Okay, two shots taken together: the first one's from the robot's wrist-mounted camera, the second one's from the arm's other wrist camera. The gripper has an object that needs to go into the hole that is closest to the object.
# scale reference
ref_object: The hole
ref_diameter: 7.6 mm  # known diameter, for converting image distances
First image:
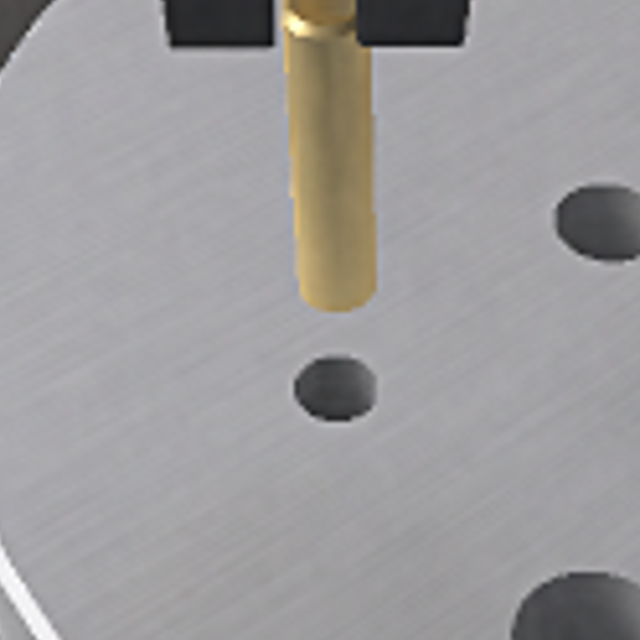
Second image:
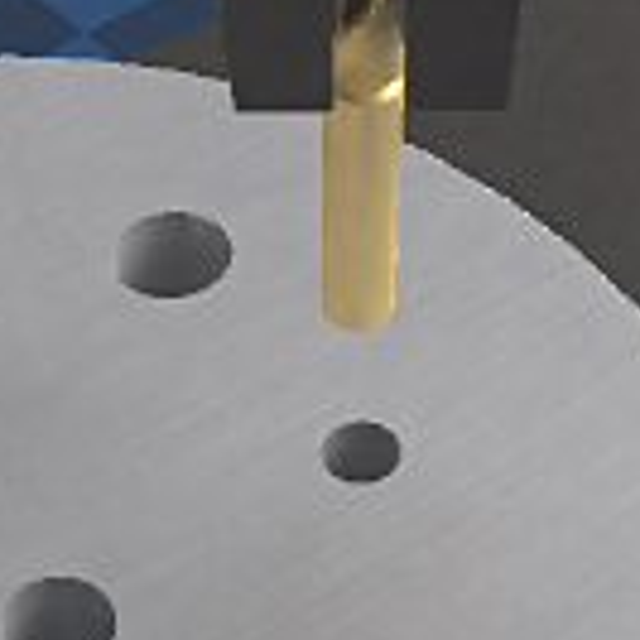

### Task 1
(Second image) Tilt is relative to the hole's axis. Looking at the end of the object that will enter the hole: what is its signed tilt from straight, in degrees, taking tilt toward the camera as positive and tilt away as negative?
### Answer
-3°
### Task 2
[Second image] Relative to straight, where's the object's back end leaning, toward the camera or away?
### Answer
It's leaning toward the camera.
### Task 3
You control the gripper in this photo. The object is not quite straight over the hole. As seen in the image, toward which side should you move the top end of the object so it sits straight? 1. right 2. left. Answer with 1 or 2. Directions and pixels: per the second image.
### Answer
2
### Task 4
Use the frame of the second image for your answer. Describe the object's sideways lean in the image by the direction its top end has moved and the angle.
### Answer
Right, 2°
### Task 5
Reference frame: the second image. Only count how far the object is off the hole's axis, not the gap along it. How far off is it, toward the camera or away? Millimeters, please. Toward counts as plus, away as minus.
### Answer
-3.2 mm
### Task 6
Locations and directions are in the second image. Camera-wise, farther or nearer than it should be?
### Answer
Farther
